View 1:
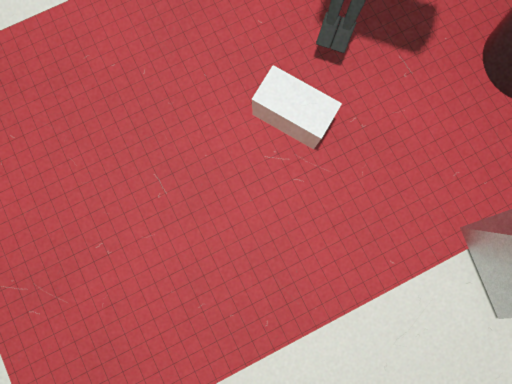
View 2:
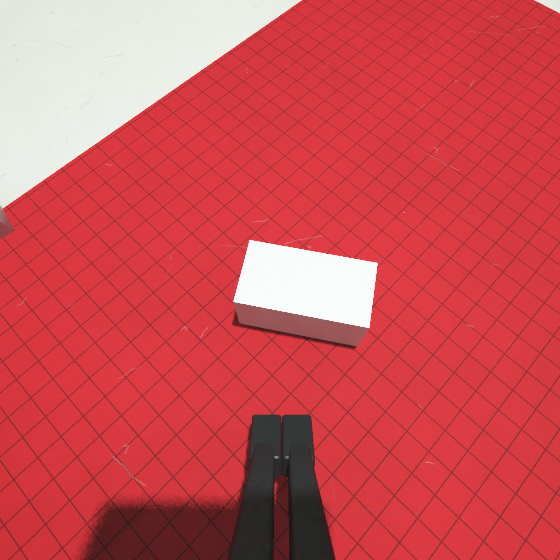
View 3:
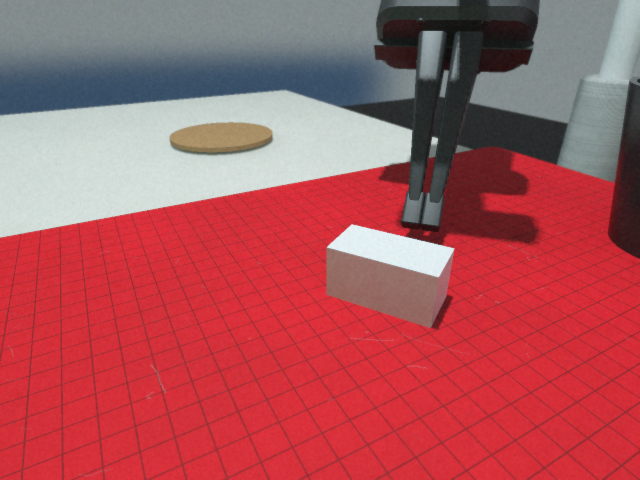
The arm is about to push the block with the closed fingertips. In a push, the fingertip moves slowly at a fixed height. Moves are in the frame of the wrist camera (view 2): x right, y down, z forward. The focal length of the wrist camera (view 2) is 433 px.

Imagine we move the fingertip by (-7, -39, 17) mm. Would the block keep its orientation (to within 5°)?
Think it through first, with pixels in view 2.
The push goes from (281, 423) to (262, 300).
In view 2, it goes mostly up.
The center of mass is at (305, 294).
The push's line passes left of the center of mass.
Pushing up, left of the center of mass, turns it clockwise.
Answer: No.

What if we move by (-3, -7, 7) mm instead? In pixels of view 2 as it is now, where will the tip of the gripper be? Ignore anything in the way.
(271, 395)
